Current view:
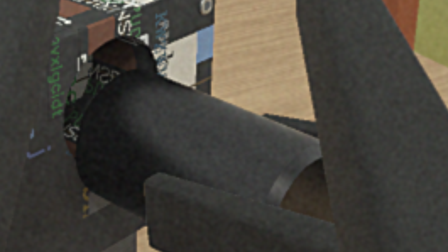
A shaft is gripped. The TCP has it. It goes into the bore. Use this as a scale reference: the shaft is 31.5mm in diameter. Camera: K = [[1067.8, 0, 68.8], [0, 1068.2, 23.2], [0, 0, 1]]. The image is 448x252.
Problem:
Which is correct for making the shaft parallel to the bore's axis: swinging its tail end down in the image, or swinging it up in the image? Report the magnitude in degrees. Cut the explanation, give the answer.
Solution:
1 degree up

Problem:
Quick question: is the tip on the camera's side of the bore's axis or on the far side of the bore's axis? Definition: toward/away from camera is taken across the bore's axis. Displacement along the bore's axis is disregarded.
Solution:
Far side
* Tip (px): x=118, y=130
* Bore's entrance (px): x=112, y=102
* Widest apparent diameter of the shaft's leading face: 117 px
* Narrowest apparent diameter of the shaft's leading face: 73 px
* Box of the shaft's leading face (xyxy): [76, 74, 157, 184]
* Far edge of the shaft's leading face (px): x=150, y=143
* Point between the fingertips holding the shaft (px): x=205, y=175
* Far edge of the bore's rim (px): x=150, y=118
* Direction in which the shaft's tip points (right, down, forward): [-0.68, -0.27, 0.69]
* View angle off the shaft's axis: 51 degrees

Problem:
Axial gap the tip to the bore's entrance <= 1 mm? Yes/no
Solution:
Yes
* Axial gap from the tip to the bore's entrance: 0.05 cm
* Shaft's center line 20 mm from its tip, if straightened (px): x=183, y=159
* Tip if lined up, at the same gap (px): x=114, y=102
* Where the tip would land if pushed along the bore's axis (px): x=116, y=129
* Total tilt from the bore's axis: 2 degrees
